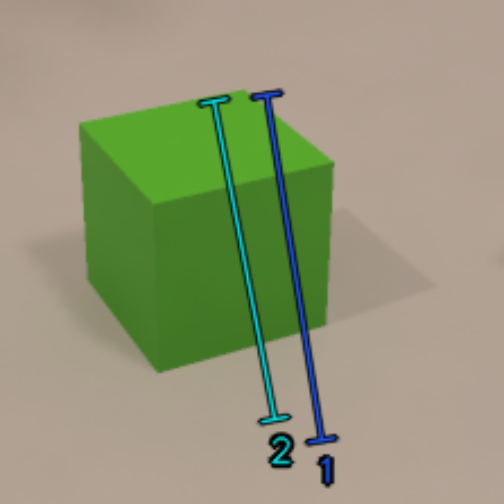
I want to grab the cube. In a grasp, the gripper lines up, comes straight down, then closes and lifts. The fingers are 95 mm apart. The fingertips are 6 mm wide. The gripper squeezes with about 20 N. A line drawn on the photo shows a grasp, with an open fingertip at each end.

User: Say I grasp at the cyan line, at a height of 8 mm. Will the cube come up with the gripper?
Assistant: Yes
